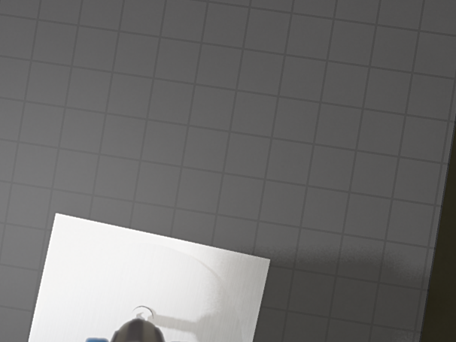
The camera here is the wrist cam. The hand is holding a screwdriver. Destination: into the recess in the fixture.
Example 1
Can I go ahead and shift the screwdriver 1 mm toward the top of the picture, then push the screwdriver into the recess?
Not yet. That move goes the wrong way. Tilt the screwdriver's back end 2° left, pivoting on its tip. Roll it 9° clockwise, as seen from its back end. Shift the screwdriver 1 mm toward the bottom of the picture. Then push it straight in.
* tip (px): (139, 321)
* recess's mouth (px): (141, 318)
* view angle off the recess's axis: 8°
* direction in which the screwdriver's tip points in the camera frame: [0.00, 0.03, 1.00]
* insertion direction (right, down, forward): [0.04, 0.00, 1.00]
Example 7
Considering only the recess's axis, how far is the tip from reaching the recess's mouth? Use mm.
Can't tell exactly from nearly end-on: about 12 to 39 mm. A look from the side would settle it.
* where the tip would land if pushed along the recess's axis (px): (140, 317)
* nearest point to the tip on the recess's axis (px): (140, 322)
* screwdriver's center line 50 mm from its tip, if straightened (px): (133, 339)
